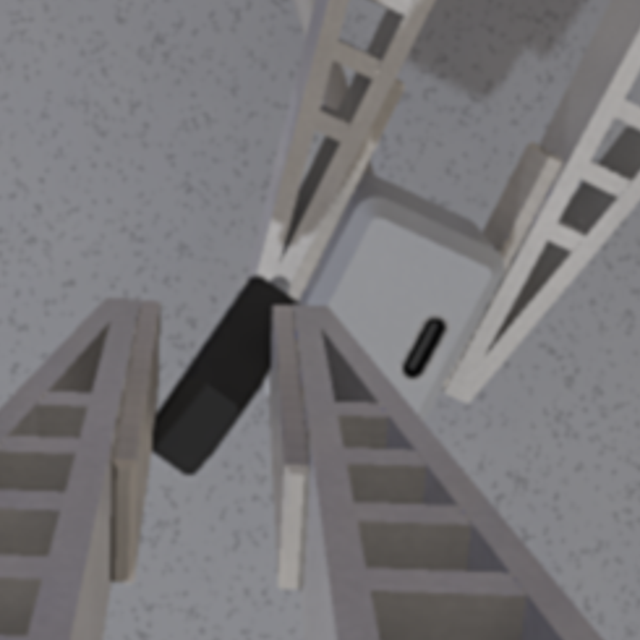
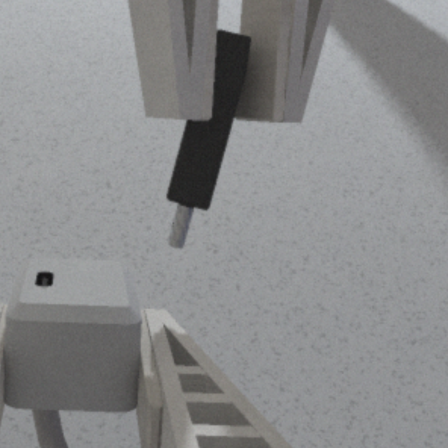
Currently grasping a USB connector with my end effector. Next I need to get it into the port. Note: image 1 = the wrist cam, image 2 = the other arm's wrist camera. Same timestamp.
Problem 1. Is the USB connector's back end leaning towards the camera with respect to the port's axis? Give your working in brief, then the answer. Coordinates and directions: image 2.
If it were straight, the USB connector would be seen about 76° from end-on
It's seen about 85° from end-on
Its back end leans 85 - 76 = 9° away from the camera, so its leading end points towards the camera
=> No
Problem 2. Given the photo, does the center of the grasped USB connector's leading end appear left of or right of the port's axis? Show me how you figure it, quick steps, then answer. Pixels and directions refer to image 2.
Leading end at (175, 245), port at (44, 279)
Gap along the axis ≈ 6.2 mm
Pushed straight in, it lands at (172, 281)
Its miss has a component of 128.2 px right
Scale that way ≈ 6.04 px/mm
Offset = 128.2 / 6.04 = 21.2 mm
=> Right
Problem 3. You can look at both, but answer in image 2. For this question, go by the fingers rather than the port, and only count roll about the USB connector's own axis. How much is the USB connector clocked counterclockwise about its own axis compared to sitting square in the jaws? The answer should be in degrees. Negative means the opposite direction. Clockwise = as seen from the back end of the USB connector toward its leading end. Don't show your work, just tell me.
-30
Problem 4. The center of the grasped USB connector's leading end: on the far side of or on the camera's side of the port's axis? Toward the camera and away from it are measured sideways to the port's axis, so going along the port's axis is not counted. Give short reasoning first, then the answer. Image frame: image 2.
Image 2: leading end at (175, 245), port at (44, 279)
Image 1: leading end at (267, 304), port at (424, 347)
Let g be the gap along the axis, d the offset away from image 2's camera, and s the offset to the right in image 2
s ≈ 21.2 mm
In image 2 it looks 6.1 mm out along the axis: 0.96 g + 0.29 d - 0.03 s = 6.1
In image 1 it looks -14.5 mm across the axis (right is positive): -0.81 d - 0.59 s = -14.5
Solving: g = 6.3 mm, d = 2.5 mm
=> Far side
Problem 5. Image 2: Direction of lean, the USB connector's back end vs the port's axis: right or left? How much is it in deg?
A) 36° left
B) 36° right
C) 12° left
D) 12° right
D
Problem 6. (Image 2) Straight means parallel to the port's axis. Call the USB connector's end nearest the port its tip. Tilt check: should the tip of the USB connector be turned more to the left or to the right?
right
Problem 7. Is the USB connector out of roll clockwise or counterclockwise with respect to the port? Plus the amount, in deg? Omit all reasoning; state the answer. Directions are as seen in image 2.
Clockwise, 7°
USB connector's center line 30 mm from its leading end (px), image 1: (204, 406)
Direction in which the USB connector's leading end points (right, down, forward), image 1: [0.23, -0.22, 0.95]
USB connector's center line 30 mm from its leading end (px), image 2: (223, 67)
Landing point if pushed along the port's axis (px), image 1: (264, 288)
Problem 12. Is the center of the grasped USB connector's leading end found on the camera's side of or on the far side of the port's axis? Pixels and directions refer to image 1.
Camera's side
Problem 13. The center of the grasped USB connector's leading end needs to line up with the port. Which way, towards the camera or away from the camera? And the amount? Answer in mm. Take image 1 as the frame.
Away, 13.7 mm
